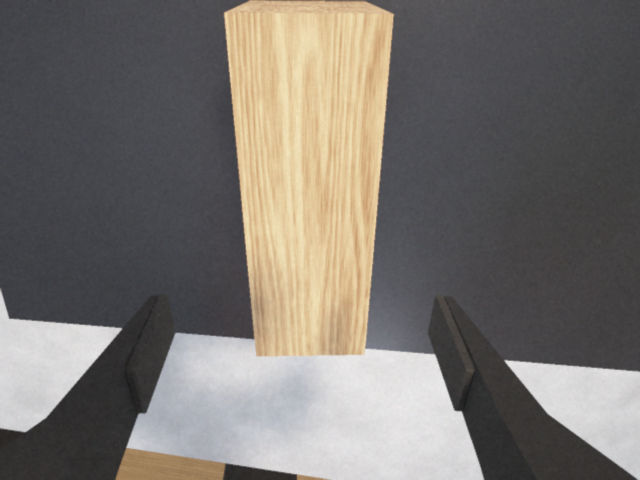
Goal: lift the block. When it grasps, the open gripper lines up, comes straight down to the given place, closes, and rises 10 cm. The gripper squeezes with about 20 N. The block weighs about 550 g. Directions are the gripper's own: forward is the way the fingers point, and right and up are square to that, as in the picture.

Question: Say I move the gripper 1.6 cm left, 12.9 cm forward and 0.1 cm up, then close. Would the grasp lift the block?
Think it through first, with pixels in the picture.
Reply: Open fingertips: (206, 148) and (341, 150)
Their height above the table: 4.3 cm
Way in: a finger hits the block at (353, 170).
Answer: No
